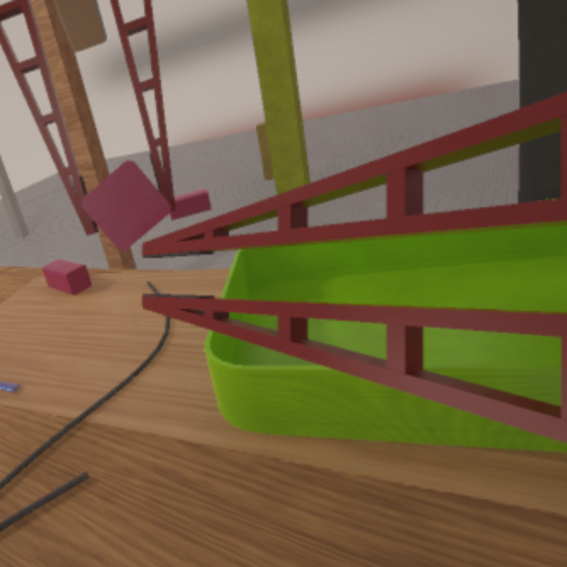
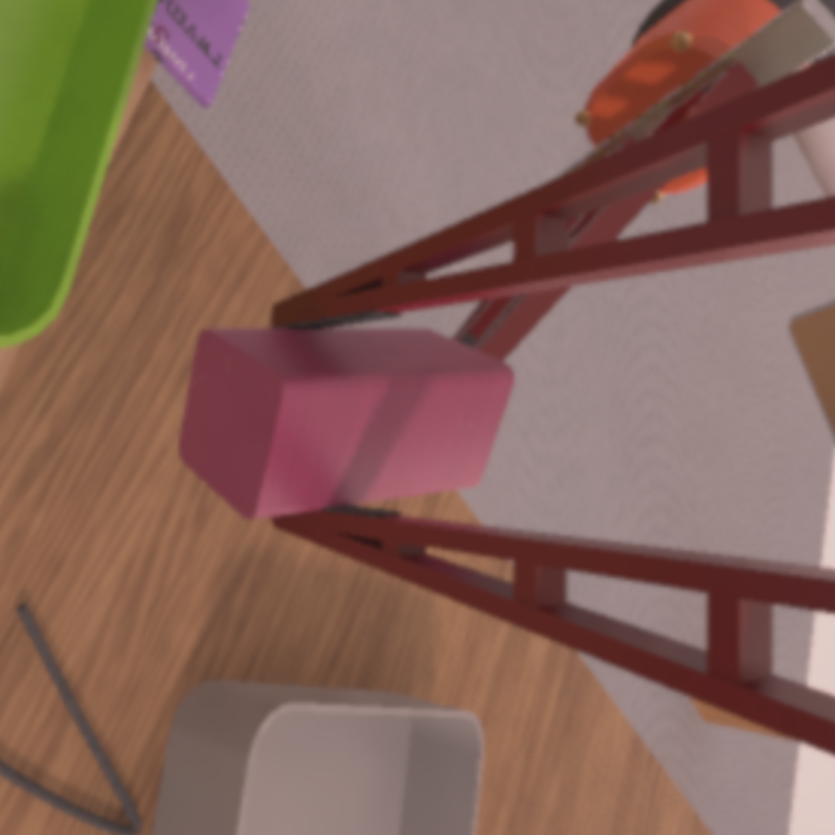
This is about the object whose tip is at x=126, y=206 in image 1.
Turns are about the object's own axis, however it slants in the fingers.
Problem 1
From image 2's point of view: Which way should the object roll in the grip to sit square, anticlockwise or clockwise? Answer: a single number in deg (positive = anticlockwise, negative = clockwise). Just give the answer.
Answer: 24
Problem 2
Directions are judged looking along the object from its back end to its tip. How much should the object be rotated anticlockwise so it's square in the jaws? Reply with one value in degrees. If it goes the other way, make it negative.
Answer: 24
